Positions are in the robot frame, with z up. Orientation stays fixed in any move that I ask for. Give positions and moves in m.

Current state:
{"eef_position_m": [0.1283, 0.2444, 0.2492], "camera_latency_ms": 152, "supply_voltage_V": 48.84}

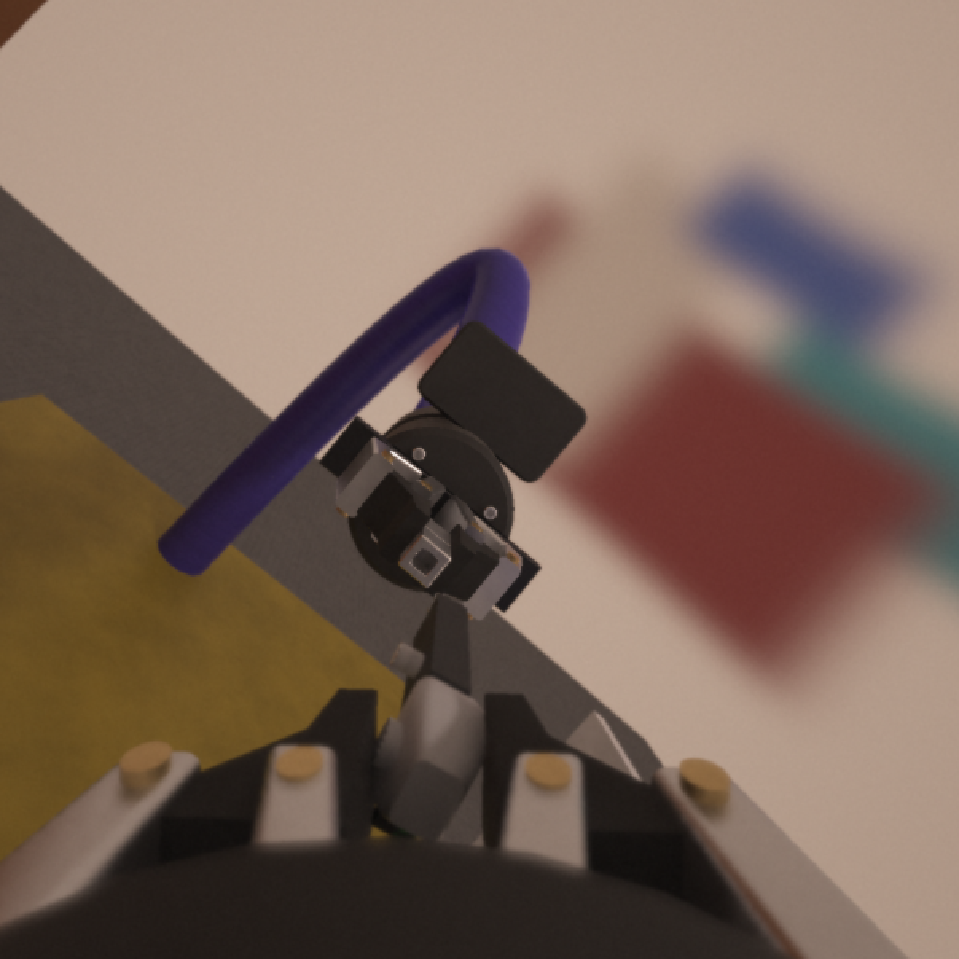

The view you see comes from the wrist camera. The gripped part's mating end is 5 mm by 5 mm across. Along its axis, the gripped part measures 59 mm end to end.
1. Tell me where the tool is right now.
[0.1283, 0.2444, 0.2492]
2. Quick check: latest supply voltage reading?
48.84 V
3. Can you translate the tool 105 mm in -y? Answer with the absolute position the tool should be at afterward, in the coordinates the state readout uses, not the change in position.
[0.1283, 0.1394, 0.2492]
